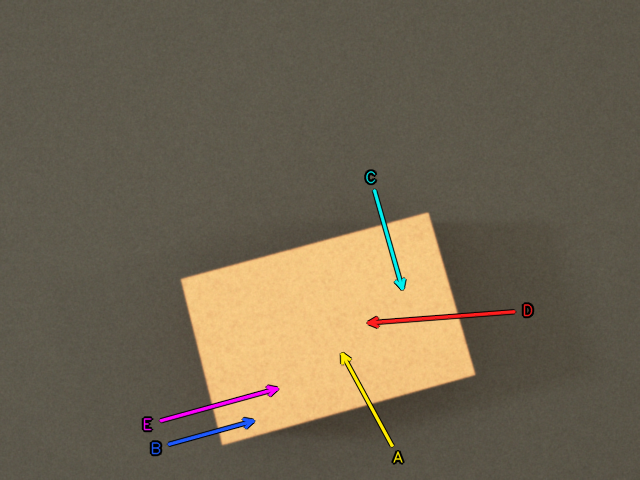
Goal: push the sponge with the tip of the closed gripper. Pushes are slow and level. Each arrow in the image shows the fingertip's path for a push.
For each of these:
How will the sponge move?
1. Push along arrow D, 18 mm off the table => It slides along with almost no turn.
